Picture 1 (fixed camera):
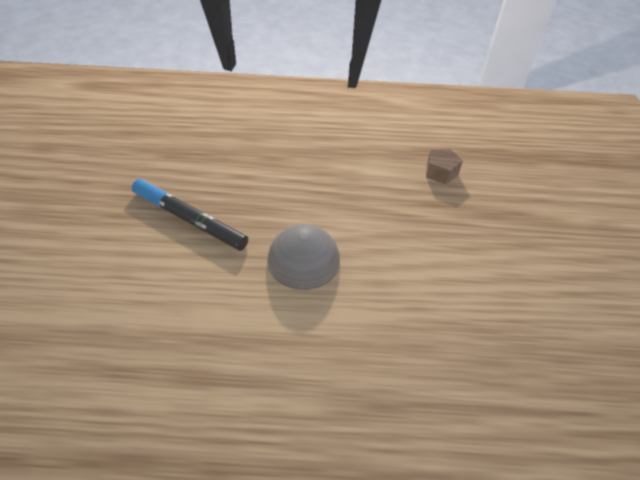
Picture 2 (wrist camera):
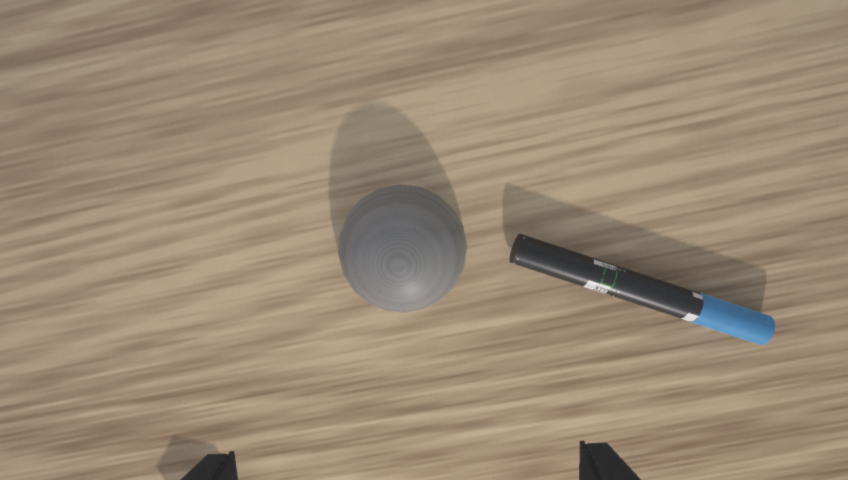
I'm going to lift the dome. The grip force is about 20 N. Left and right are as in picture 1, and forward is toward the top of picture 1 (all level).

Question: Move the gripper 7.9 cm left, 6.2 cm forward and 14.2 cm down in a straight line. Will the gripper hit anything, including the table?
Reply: No
